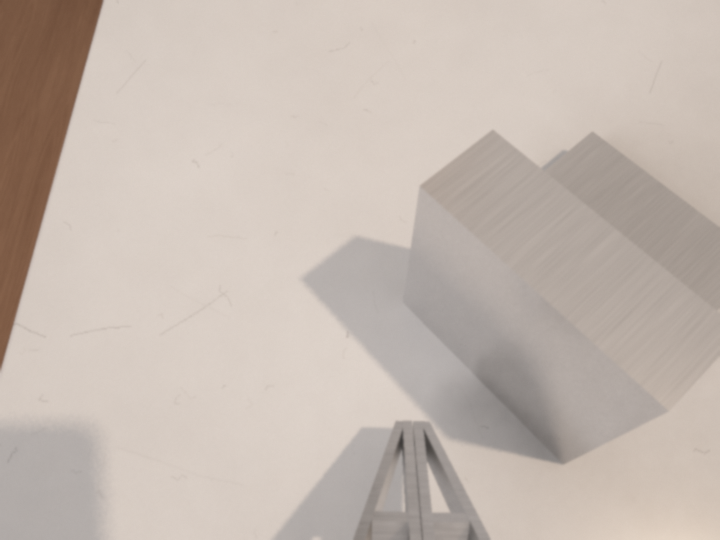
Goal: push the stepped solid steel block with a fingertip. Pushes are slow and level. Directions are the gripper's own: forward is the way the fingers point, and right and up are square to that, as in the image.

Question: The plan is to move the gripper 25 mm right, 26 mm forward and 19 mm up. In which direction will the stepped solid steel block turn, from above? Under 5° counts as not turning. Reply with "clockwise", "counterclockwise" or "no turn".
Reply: clockwise

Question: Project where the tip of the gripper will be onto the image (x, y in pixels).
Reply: [510, 303]

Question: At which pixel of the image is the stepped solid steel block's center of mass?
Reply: [559, 292]

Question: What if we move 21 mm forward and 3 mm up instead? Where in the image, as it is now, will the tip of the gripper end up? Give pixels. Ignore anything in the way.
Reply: [407, 365]

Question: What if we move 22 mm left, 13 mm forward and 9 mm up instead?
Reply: [319, 363]
